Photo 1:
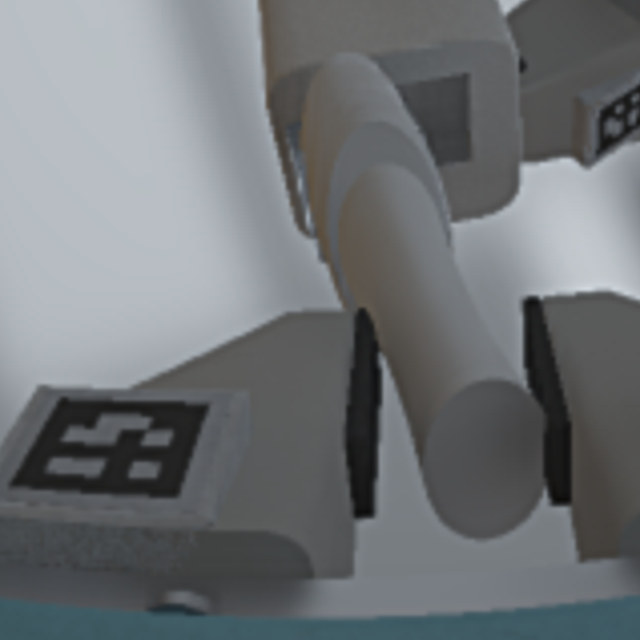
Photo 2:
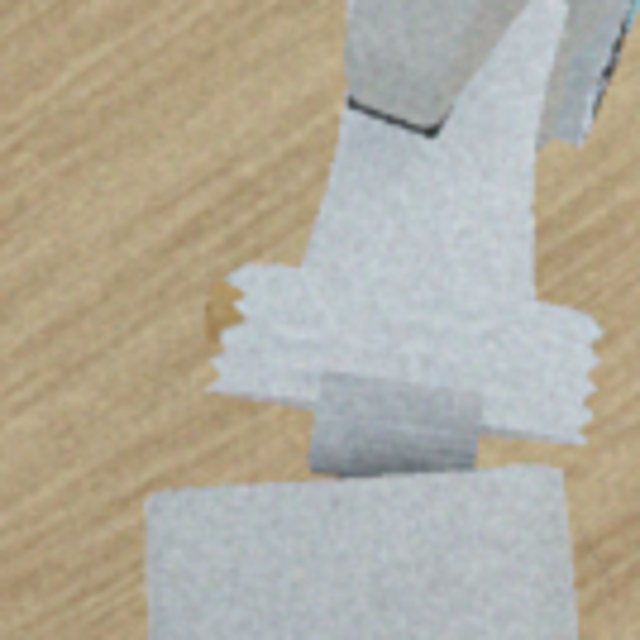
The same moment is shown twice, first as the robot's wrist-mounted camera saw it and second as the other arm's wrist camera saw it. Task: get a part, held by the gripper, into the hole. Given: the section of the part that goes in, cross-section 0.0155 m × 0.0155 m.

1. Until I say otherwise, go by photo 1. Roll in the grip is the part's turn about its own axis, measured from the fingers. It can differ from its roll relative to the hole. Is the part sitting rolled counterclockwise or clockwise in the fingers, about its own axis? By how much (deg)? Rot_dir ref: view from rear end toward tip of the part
3 degrees counterclockwise
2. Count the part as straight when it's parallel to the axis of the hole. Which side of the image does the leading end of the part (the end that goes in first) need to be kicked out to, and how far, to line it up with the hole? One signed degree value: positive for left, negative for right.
-8°
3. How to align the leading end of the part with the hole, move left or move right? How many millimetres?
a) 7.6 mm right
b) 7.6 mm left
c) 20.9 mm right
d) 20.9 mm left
a
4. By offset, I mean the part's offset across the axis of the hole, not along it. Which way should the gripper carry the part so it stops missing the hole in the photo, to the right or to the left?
It should carry it to the right.
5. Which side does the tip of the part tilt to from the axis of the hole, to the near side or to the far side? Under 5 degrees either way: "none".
far side
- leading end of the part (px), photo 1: [353, 157]
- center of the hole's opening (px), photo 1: [407, 131]
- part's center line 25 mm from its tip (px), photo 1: [405, 279]
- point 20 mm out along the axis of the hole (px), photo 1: [434, 251]
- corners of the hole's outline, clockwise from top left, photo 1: [336, 97], [467, 75], [472, 162], [351, 183]
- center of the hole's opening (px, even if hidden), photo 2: [392, 501]
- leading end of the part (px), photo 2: [387, 485]
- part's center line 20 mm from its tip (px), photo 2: [416, 289]
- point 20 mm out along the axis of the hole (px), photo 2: [377, 297]
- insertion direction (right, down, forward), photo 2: [0.06, 0.92, -0.38]
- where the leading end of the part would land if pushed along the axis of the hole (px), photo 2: [389, 512]
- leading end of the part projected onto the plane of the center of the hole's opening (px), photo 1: [350, 142]
